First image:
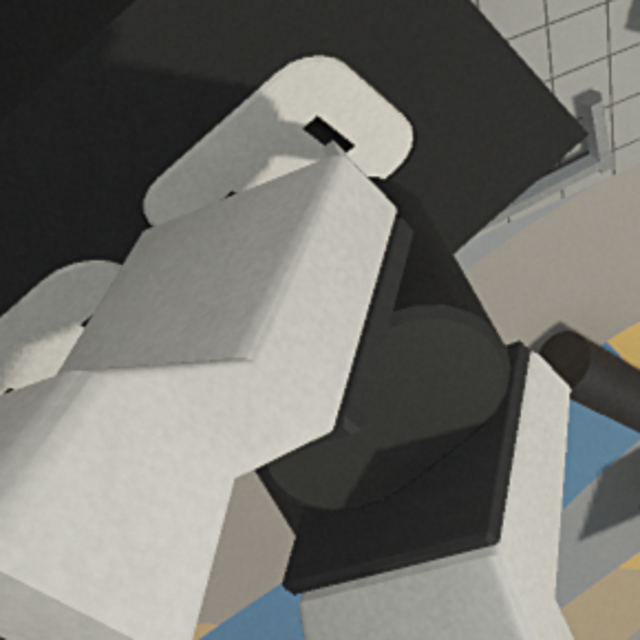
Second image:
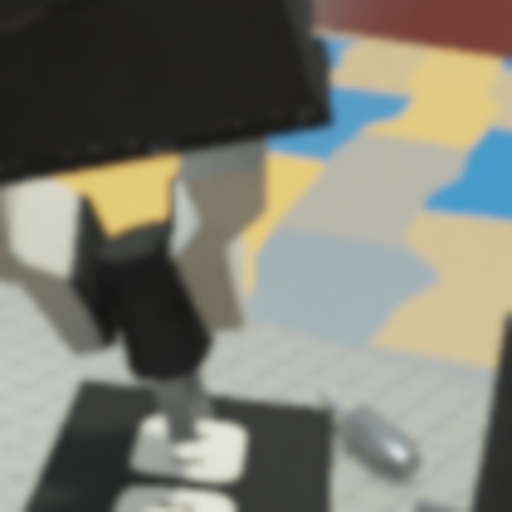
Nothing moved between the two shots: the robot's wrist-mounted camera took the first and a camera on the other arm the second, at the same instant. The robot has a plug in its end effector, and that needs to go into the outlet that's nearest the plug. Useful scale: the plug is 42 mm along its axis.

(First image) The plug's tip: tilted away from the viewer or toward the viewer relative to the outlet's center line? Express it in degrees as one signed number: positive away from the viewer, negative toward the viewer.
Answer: +18

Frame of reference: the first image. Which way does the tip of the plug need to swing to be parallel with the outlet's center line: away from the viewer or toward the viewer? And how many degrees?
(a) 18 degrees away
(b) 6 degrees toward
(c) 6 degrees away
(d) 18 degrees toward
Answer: d

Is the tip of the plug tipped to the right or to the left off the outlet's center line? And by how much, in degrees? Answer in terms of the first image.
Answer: 5 degrees right

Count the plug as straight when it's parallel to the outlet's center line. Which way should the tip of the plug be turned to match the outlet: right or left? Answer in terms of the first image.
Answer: Left

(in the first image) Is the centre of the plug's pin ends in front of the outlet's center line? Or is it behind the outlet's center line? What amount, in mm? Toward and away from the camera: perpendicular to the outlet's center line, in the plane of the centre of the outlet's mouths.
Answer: 0.1 mm behind

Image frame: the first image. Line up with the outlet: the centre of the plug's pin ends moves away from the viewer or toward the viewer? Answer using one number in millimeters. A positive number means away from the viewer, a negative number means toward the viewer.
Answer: -0.1

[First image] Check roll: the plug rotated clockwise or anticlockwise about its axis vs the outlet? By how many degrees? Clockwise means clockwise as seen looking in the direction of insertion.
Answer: 4 degrees clockwise

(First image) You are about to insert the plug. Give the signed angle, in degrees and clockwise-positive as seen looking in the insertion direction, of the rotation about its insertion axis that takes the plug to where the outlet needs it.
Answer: -4°
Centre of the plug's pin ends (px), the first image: (300, 197)
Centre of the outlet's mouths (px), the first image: (287, 174)
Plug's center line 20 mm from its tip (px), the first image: (336, 286)
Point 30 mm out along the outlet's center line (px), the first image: (406, 352)
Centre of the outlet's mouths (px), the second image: (190, 447)
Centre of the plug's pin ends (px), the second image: (191, 430)
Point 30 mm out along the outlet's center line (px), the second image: (203, 312)
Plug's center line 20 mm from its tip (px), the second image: (168, 341)
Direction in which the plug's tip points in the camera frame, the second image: [0.21, 0.90, 0.38]
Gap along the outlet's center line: 4.0 mm
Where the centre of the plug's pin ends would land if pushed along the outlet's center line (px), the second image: (190, 447)
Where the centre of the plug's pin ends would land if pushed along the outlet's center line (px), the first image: (286, 175)
